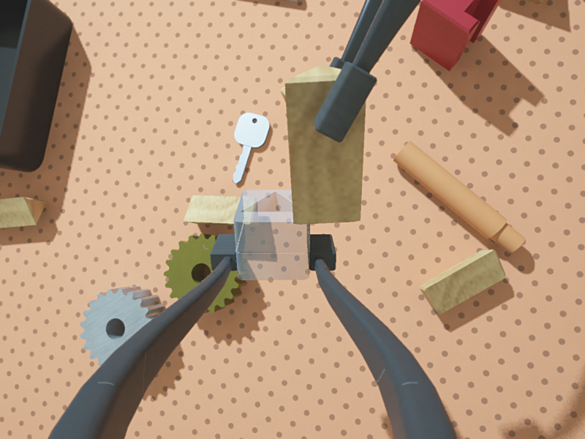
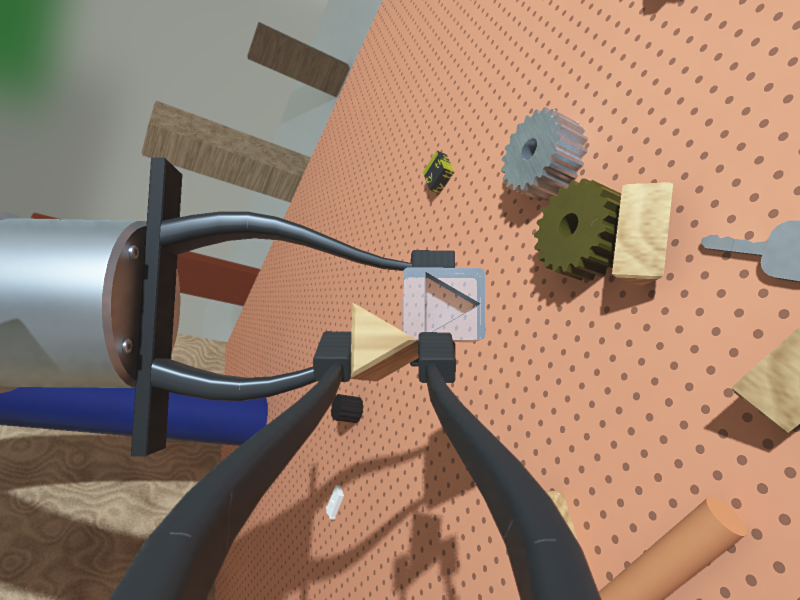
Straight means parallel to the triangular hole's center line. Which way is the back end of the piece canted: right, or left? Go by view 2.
It's canted left.
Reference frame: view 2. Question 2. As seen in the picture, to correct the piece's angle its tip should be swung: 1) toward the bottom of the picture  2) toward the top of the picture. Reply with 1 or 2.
2
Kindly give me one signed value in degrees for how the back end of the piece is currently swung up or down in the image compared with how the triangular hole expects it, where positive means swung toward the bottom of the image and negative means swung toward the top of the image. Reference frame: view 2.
-3°
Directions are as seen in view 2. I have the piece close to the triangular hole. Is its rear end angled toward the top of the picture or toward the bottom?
Top
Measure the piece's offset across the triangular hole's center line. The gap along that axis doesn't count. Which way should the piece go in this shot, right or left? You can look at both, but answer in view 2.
It should go right.
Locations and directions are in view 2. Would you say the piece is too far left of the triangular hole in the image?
Yes
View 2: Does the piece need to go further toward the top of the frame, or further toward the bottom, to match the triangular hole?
Further toward the top
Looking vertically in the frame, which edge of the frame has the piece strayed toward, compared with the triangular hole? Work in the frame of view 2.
The bottom edge
